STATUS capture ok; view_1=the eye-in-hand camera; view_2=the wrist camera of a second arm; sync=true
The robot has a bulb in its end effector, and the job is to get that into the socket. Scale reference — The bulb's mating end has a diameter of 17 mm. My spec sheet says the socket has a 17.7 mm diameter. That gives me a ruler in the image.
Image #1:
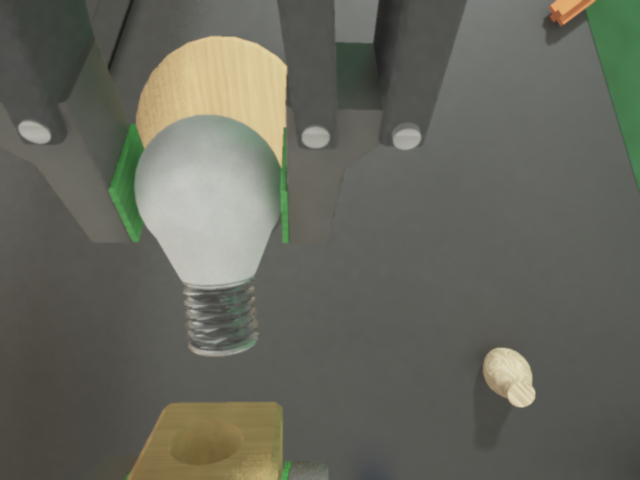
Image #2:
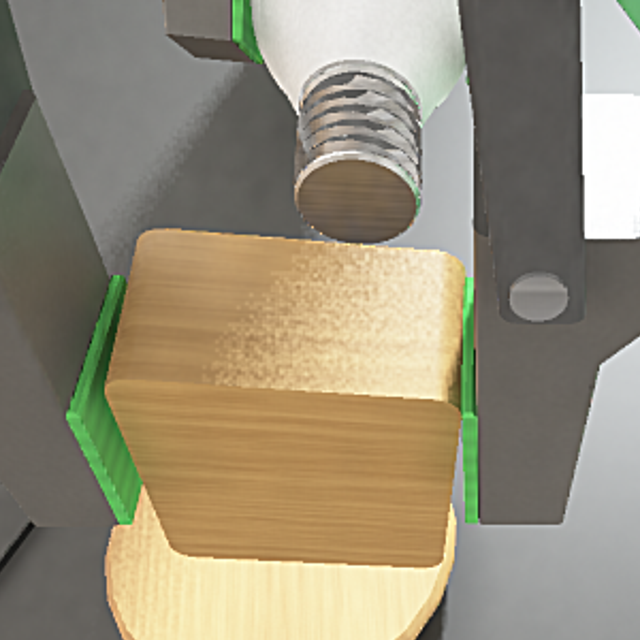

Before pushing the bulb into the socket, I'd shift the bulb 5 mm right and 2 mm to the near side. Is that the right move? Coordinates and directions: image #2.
Not yet. That move goes the wrong way. Tilt the bulb's rear end 3° right, pivoting on its leading end. Shift the bulb 5 mm left and 2 mm to the near side. Then slide it straight in.
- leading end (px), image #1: (223, 342)
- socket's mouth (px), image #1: (206, 441)
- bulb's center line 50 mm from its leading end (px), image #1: (207, 128)
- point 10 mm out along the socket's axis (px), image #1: (205, 404)
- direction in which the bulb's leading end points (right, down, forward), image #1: [0.03, 0.98, 0.21]
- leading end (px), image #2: (357, 204)
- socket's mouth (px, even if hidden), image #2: (304, 341)
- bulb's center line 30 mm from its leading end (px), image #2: (363, 47)
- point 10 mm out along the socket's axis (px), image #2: (312, 275)
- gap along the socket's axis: 25 mm
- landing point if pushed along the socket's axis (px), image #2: (342, 357)
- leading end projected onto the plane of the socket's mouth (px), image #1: (226, 434)

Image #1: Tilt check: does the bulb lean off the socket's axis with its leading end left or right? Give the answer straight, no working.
right

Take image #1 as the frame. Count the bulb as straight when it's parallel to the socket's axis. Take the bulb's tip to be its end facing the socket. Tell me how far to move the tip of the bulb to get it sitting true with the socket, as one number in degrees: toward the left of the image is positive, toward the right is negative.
3°

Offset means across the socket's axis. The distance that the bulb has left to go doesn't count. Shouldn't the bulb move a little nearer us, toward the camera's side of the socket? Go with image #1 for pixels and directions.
Yes
